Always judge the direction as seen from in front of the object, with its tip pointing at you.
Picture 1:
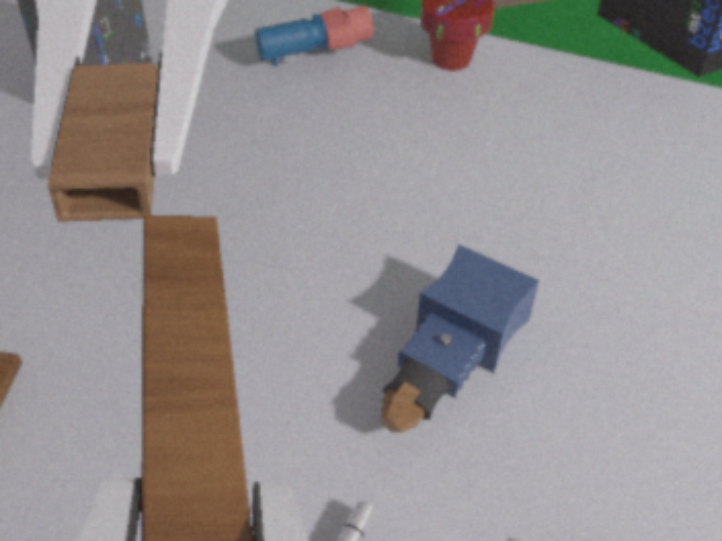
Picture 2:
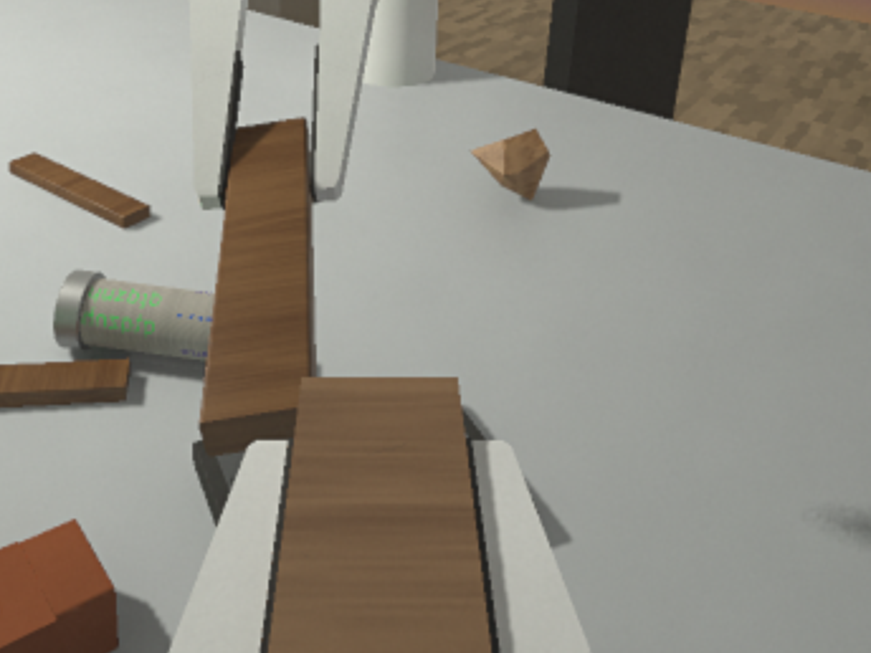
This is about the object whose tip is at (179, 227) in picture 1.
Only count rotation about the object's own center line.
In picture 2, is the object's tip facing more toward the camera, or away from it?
toward
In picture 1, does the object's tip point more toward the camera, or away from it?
away
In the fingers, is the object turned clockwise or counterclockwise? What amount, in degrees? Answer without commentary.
counterclockwise, 3°
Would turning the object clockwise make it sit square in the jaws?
yes
